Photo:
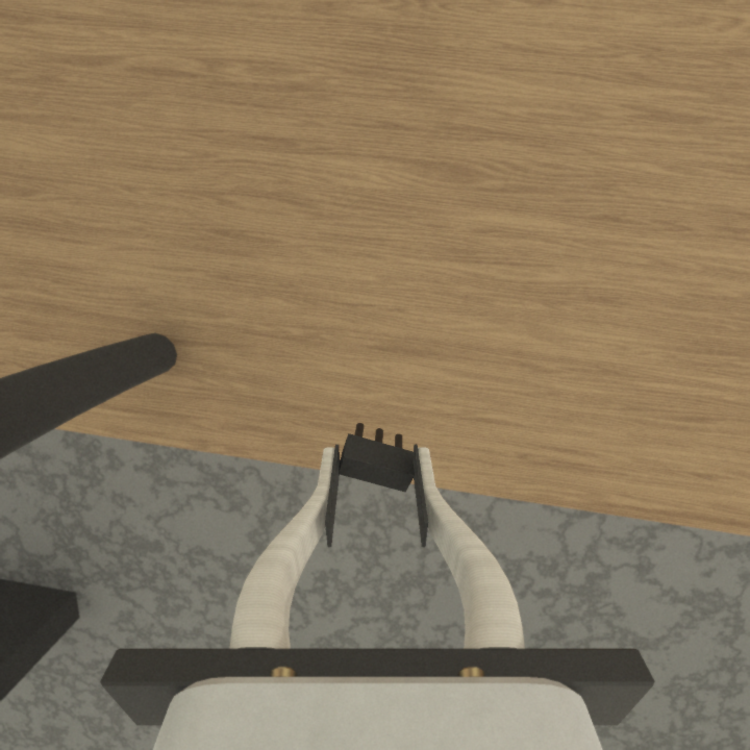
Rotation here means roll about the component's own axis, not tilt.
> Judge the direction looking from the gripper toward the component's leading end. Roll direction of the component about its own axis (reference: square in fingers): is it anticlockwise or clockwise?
clockwise

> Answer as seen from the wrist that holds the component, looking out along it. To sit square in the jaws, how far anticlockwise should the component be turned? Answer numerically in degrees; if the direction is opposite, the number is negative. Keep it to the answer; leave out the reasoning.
17

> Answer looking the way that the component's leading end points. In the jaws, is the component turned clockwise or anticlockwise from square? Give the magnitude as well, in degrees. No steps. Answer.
17° clockwise

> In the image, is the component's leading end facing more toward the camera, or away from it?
away
